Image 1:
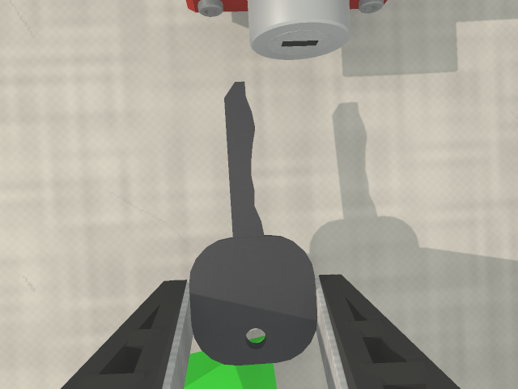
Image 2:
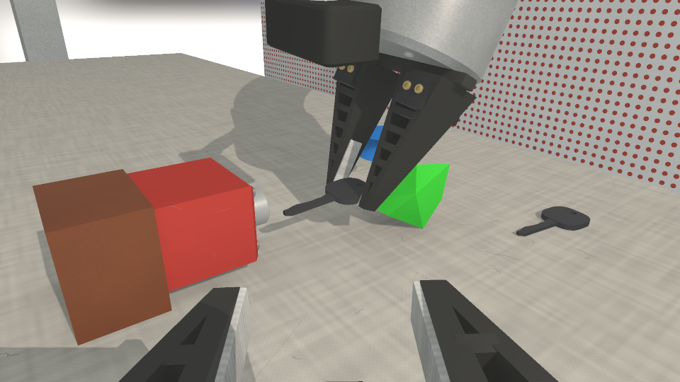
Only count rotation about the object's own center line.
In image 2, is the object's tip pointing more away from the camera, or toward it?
toward
